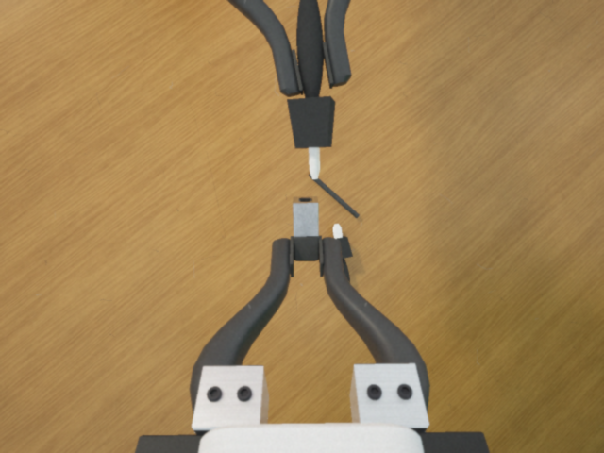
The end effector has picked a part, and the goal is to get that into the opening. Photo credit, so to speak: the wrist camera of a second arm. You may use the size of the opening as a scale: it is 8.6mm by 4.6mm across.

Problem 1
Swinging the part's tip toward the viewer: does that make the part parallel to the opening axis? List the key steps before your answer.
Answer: Tip at (315, 178)
50 mm back along its center line: (310, 45)
If it were straight, that would be at (313, 43)
The difference has a component of 2.0 px away from the viewer
At about 0.53 px/mm, that's 2.0 / 0.53 = 3.8 mm
Its tail end leans asin(3.8 / 50) = 4° that way, so its tip points toward the viewer
Final answer: no
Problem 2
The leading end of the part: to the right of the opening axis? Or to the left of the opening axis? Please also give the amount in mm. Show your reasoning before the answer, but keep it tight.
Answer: Tip at (315, 178), opening at (305, 199)
Gap along the axis ≈ 8.1 mm
Pushed straight in, it lands at (315, 198)
Its miss has a component of 10.1 px to the right
Scale that way ≈ 2.47 px/mm
Offset = 10.1 / 2.47 = 4.1 mm
Final answer: right, 4.1 mm
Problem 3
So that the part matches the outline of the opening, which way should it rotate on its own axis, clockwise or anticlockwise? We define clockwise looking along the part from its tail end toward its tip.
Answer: anticlockwise
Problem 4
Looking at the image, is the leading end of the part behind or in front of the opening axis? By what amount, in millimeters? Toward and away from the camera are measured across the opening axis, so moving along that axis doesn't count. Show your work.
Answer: Tip at (315, 178), opening at (305, 199)
Gap along the axis ≈ 8.1 mm
Pushed straight in, it lands at (315, 198)
Its miss has a component of 0.8 px away from the viewer
Scale that way ≈ 0.46 px/mm
Offset = 0.8 / 0.46 = 1.7 mm
Final answer: behind, 1.7 mm
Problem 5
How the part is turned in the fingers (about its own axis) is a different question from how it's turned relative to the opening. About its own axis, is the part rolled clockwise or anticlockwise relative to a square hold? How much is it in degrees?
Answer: clockwise, 9 degrees
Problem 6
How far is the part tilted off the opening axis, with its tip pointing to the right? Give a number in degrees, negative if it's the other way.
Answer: 1
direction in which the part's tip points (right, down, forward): [0.05, 0.98, 0.18]
